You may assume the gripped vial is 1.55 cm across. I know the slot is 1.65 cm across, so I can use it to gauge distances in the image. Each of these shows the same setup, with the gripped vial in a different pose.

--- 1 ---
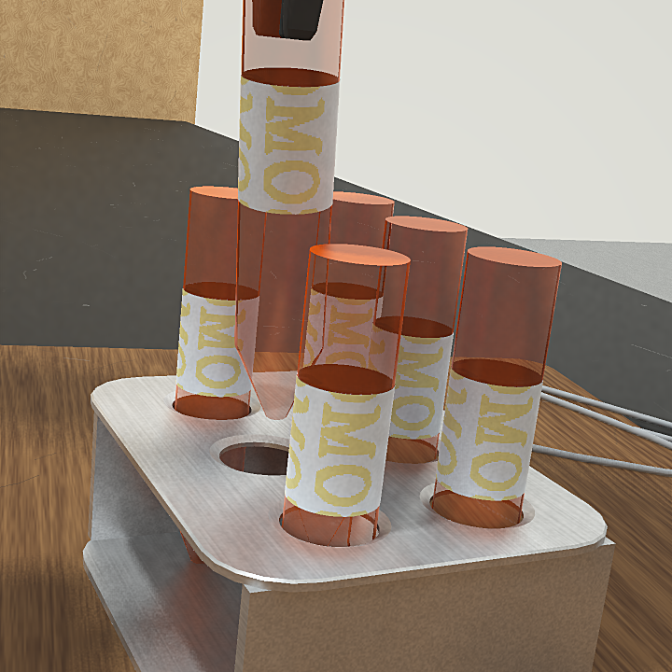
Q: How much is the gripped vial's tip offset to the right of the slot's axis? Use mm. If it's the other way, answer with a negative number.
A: +1.5
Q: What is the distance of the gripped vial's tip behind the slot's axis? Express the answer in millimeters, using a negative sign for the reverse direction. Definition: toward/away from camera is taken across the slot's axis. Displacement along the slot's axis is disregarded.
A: -4.8
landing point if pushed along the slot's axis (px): (271, 464)
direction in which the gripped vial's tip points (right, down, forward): [-0.06, 0.91, 0.41]

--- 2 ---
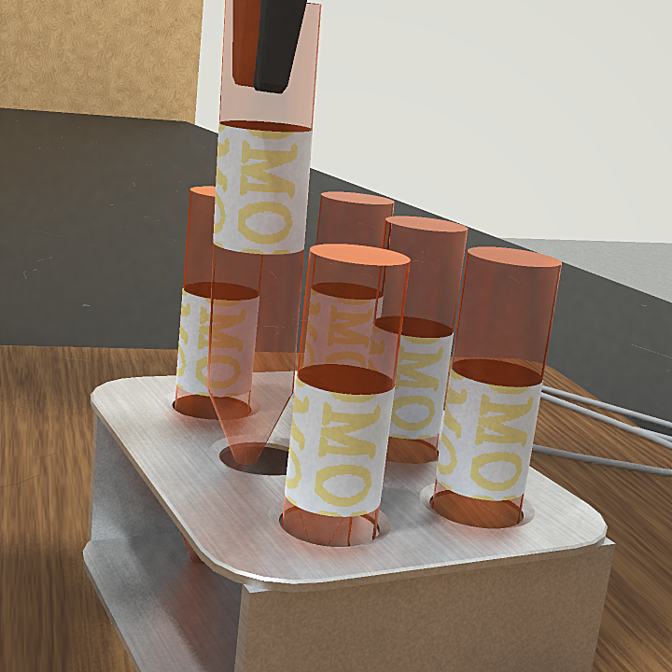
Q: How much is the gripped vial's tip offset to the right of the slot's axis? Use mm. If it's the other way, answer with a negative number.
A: -3.2
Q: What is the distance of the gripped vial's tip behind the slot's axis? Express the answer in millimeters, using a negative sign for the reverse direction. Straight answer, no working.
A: -4.6
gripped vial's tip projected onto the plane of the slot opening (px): (245, 461)
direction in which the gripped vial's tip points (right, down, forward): [-0.08, 0.96, 0.28]

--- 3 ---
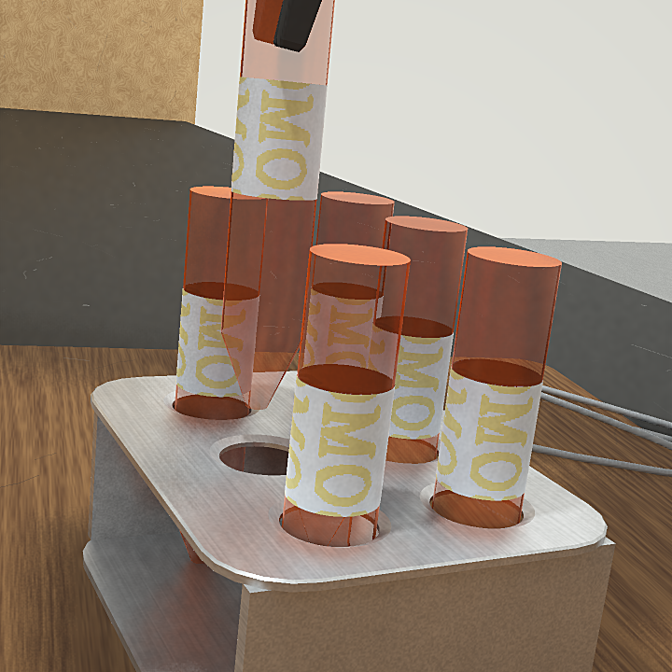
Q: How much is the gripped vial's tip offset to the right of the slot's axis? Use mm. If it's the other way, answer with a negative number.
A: -2.2
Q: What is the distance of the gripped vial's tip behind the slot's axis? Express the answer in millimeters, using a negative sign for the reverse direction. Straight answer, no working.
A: +5.3
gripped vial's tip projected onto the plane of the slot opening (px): (253, 442)
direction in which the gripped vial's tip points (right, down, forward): [-0.10, 0.97, 0.22]
